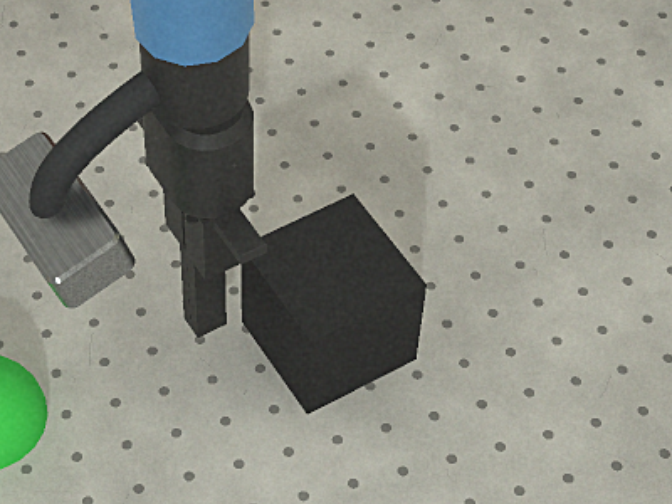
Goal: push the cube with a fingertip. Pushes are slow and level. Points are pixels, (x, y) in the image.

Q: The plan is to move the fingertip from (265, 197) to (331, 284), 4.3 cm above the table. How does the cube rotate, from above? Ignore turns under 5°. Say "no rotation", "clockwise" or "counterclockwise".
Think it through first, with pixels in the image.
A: In the image, it goes mostly down.
The center of mass is at (330, 303). Projected to the push's height, it's at (331, 284).
The push's line passes through the center of mass.
Pushing down, through the center of mass, slides it with almost no turn.
Answer: no rotation
